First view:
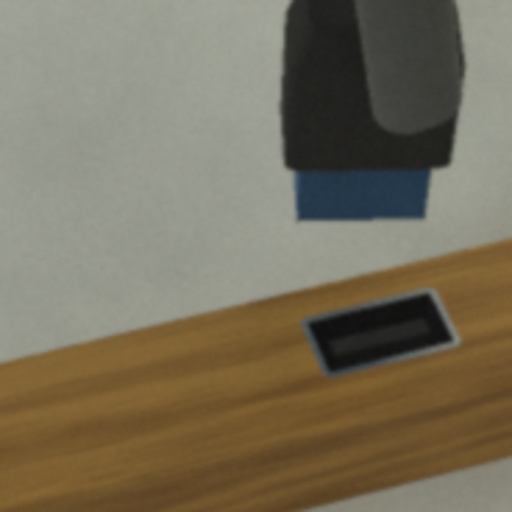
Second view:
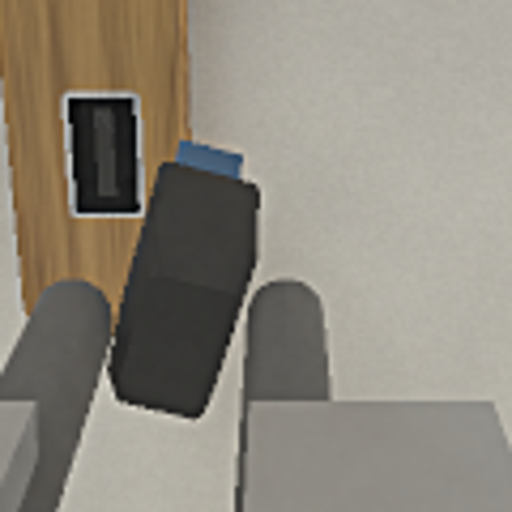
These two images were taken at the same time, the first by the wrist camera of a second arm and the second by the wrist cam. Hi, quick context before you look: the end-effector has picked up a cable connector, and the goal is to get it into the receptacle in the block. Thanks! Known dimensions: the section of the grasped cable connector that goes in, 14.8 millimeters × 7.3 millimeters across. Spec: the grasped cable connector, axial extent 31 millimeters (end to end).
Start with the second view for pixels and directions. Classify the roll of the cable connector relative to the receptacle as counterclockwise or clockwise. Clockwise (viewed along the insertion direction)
clockwise
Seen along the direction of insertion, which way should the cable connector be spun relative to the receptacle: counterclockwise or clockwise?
It should be spun counterclockwise.
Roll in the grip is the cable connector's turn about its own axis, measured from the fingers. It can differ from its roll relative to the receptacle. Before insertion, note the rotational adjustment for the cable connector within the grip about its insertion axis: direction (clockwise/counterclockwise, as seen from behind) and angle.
Counterclockwise, 16°
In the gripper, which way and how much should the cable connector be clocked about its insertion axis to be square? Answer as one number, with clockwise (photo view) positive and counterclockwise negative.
-16°
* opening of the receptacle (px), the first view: (380, 332)
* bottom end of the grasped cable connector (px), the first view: (358, 198)
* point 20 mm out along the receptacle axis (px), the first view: (394, 214)
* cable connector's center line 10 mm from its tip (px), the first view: (364, 136)
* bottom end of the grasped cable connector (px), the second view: (195, 201)
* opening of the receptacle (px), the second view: (104, 156)
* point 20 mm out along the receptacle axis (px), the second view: (82, 235)
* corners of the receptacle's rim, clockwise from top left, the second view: (67, 97), (134, 98), (140, 212), (75, 212)
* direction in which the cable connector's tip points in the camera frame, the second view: [-0.01, -0.44, 0.90]
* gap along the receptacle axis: 10 mm
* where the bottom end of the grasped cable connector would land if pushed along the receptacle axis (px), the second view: (200, 162)
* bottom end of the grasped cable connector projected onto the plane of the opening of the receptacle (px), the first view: (352, 259)
